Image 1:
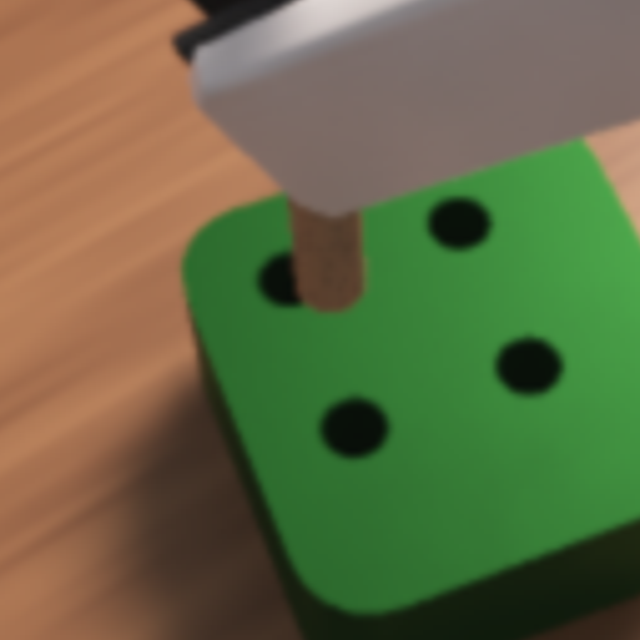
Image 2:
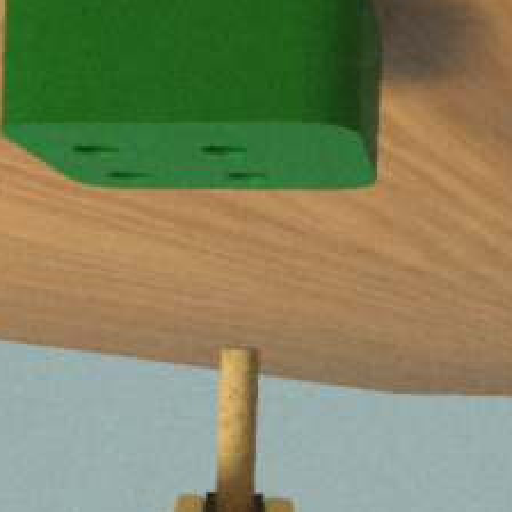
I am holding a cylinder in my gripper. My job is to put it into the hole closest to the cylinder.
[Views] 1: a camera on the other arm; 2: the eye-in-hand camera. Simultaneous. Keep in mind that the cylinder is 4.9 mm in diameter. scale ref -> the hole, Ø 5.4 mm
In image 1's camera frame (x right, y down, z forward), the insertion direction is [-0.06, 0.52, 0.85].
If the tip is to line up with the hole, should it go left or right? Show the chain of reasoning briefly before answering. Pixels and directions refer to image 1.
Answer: Tip at (331, 286), hole at (354, 427)
Gap along the axis ≈ 21.6 mm
Pushed straight in, it lands at (344, 429)
Its miss has a component of 10.2 px left
Scale that way ≈ 12.46 px/mm
Offset = 10.2 / 12.46 = 0.8 mm
Answer: right
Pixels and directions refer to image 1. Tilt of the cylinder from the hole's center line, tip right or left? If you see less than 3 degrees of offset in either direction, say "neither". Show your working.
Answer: Tip at (331, 286)
10 mm back along its center line: (324, 207)
If it were straight, that would be at (324, 207)
The difference has a component of 0.0 px right
At about 14.96 px/mm, that's 0.0 / 14.96 = 0.0 mm
Its rear end leans asin(0.0 / 10) = 0° that way
Answer: neither
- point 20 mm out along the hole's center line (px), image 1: (344, 297)
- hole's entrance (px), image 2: (247, 176)
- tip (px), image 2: (240, 348)
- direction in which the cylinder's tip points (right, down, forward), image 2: [0.04, -1.00, -0.03]
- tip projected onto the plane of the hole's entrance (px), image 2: (247, 178)
